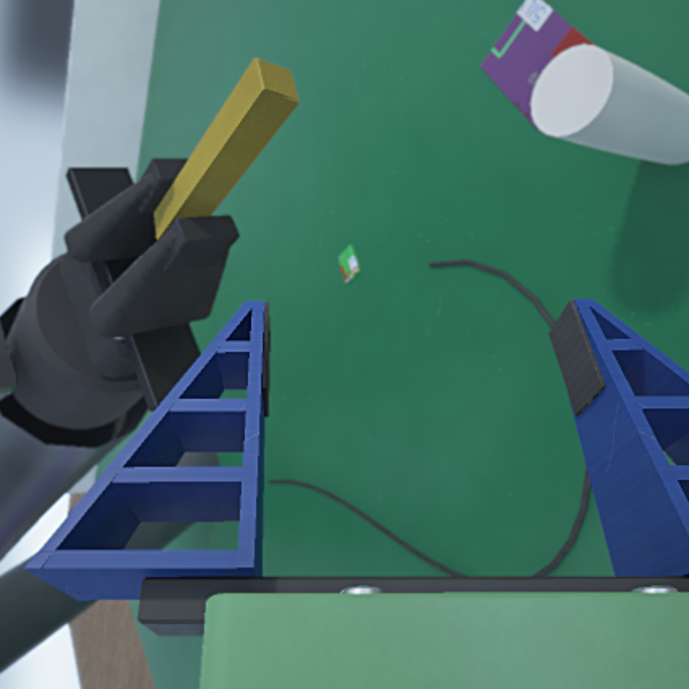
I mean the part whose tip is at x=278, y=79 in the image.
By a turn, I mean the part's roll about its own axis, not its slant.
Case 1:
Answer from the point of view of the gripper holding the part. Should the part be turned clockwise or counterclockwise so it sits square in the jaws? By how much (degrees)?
clockwise, 14.7 deg
